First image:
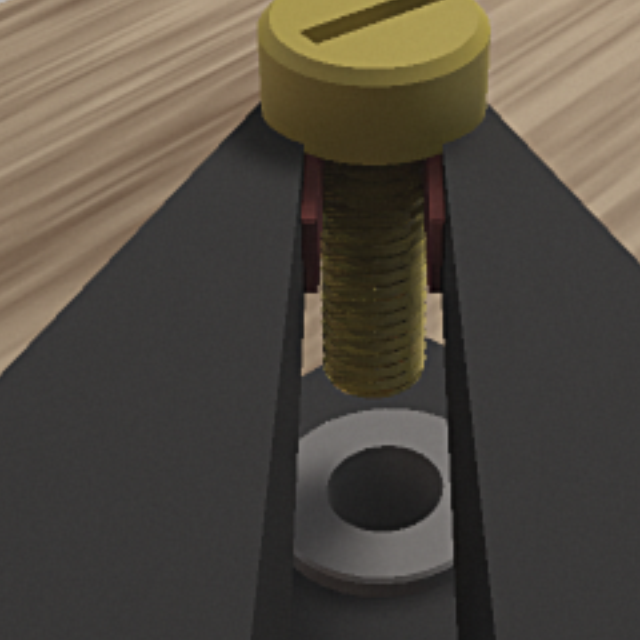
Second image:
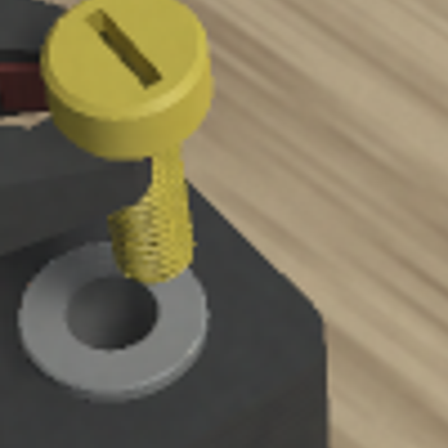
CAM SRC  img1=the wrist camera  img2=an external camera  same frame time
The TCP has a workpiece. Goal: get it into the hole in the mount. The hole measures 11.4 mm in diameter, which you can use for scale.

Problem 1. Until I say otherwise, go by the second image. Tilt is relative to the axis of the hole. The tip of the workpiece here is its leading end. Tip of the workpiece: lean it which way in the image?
Left
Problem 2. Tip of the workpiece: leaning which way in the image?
Right
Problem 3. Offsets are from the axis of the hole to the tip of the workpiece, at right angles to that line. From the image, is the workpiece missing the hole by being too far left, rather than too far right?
No
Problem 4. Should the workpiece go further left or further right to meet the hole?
left
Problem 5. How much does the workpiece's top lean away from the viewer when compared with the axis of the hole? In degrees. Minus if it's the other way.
-3
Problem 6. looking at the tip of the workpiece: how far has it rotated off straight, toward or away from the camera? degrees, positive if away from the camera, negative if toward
+3°
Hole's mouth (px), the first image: (384, 487)
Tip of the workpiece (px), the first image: (373, 365)
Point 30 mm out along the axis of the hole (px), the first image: (366, 237)
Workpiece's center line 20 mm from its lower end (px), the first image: (373, 198)
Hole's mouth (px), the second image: (112, 313)
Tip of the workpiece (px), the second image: (153, 252)
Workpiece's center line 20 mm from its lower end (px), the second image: (138, 148)
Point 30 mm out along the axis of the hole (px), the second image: (97, 148)
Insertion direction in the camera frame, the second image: [0.03, 0.76, 0.64]
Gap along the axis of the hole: 11 mm
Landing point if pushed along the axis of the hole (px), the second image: (158, 309)
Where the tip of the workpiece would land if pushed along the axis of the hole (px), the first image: (379, 446)
